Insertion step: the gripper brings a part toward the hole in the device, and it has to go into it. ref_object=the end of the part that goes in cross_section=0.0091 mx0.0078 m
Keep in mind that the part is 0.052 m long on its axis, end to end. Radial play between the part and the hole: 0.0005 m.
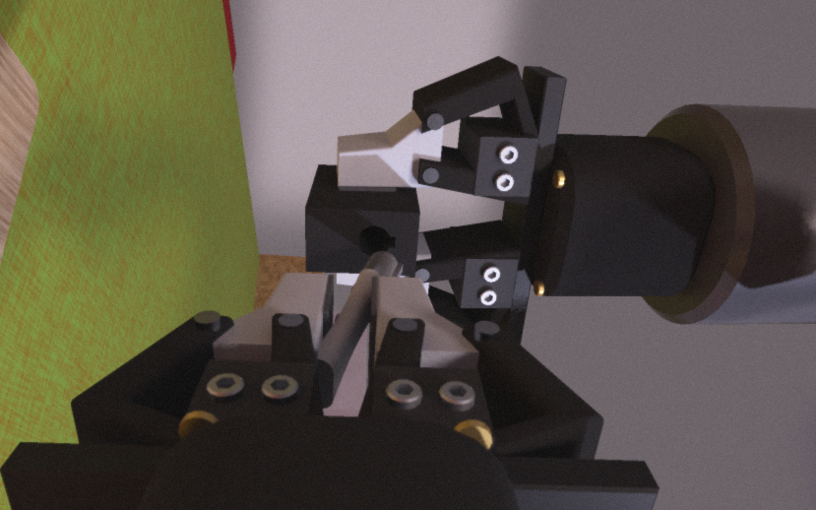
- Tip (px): (384, 263)
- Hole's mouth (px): (374, 241)
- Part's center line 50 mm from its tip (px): (322, 376)
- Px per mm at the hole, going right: 3.7
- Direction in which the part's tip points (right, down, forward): [0.23, -0.42, 0.88]
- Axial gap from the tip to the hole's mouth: 7 mm
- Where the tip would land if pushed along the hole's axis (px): (383, 252)
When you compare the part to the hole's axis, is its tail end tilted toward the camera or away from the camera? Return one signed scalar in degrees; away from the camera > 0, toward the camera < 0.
+0.1
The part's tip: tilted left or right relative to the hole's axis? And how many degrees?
Right, 13.9 degrees
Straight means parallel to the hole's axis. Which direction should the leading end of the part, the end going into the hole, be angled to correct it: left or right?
left
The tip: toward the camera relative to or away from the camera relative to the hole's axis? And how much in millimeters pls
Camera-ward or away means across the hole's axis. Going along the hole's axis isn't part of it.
Away, 3 mm
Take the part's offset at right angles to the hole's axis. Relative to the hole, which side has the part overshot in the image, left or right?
Right
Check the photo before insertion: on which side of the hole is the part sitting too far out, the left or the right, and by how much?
The right, 3 mm
